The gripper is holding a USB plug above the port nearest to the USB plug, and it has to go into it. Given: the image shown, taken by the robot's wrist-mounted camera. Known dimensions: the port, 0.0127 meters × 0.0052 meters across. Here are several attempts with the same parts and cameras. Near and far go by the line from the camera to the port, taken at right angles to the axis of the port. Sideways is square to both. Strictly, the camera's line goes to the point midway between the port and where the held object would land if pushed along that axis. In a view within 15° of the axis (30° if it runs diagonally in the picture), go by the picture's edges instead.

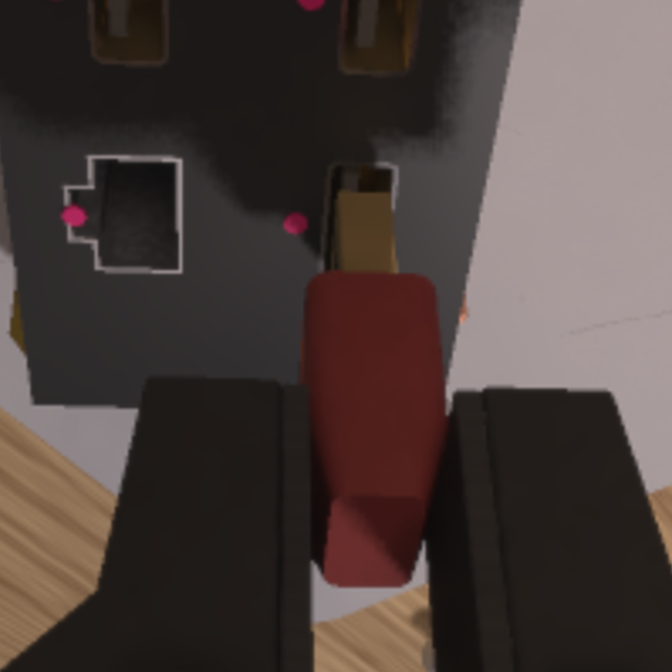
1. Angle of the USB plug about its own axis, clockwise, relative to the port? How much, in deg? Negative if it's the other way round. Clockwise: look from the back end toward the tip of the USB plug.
0
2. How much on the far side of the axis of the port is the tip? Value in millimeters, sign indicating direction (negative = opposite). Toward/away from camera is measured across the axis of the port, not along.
0.0
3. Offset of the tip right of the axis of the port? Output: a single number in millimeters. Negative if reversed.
0.0
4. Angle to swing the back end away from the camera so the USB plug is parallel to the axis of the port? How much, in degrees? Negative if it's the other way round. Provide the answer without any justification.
0
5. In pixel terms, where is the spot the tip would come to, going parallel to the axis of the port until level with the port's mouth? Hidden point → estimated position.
(357, 224)

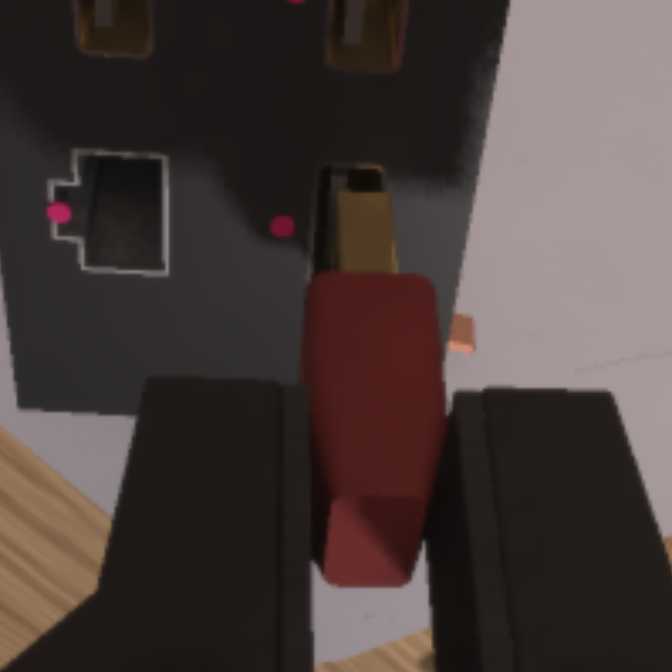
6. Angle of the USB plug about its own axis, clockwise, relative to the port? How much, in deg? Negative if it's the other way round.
0
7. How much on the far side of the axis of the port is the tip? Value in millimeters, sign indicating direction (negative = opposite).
+1.1
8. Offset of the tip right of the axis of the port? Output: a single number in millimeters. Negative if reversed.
+1.1
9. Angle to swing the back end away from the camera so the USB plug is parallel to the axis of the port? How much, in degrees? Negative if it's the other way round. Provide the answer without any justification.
-2
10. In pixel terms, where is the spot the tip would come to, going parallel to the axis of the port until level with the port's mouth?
(358, 238)

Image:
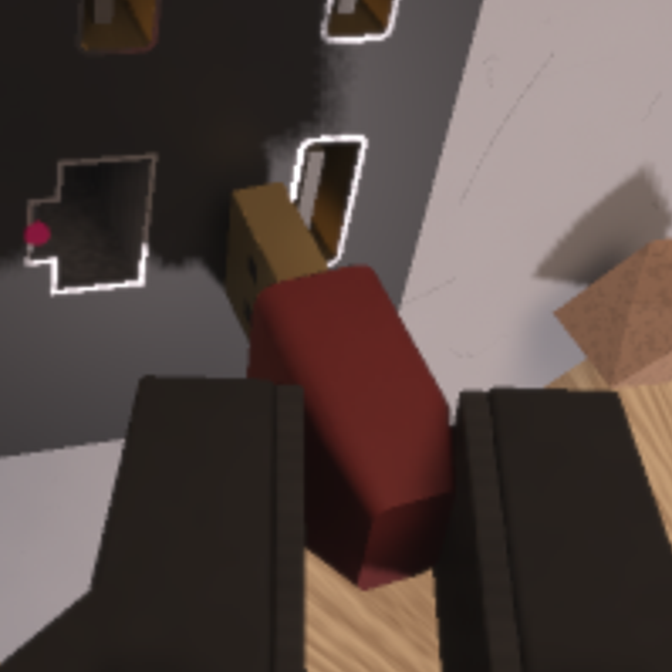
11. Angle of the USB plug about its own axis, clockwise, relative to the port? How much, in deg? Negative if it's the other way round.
-7
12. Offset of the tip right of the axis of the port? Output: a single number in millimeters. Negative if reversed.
-6.4
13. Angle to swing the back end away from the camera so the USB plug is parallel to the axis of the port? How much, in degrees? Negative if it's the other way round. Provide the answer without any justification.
-7
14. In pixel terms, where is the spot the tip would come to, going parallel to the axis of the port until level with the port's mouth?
(248, 231)

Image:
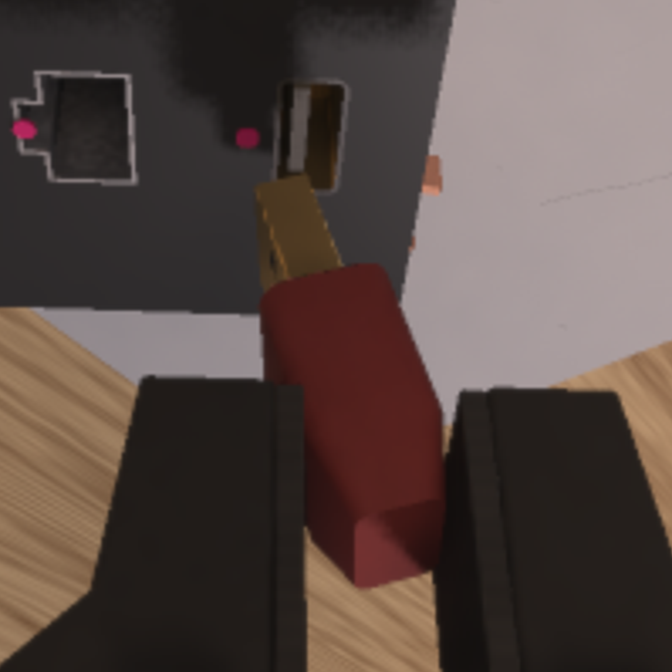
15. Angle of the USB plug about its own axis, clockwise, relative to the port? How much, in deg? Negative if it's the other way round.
-4
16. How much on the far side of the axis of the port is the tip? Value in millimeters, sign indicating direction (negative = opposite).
+1.1
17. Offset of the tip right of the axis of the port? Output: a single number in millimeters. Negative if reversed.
-2.3
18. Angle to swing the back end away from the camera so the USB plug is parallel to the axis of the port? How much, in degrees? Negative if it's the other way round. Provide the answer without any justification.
+1
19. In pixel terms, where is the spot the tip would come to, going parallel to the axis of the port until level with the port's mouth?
(283, 147)

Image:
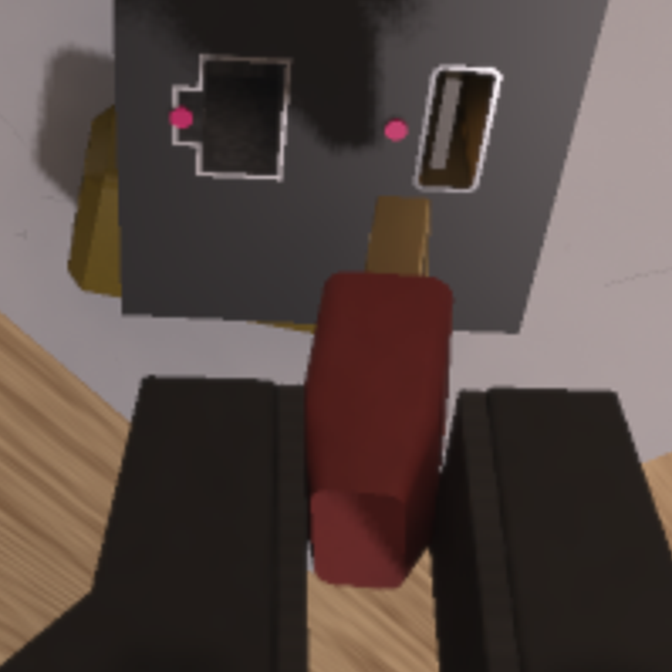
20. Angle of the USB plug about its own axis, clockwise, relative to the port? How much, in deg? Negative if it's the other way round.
-7
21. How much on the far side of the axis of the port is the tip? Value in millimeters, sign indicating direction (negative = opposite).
+2.6
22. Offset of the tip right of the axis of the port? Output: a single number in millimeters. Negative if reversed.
-5.6
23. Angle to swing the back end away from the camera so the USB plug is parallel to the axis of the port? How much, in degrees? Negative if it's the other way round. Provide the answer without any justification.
+2
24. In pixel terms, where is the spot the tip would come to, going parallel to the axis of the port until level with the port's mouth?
(396, 162)

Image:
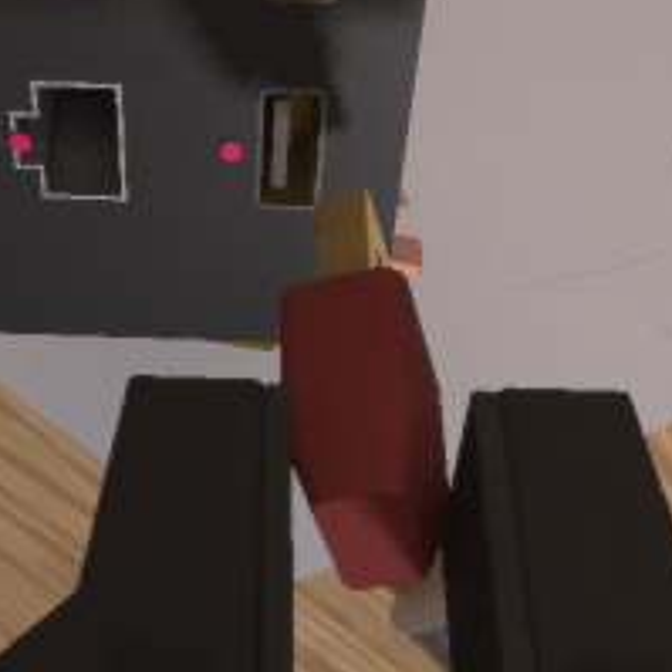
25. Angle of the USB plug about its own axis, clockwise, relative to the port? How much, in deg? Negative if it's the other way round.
-19
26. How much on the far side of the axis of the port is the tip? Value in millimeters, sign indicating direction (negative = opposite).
+0.3
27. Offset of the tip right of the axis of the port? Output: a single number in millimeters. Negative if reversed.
+5.8
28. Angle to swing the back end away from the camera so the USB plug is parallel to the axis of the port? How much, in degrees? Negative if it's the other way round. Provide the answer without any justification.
0
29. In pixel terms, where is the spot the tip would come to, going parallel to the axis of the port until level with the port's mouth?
(353, 151)
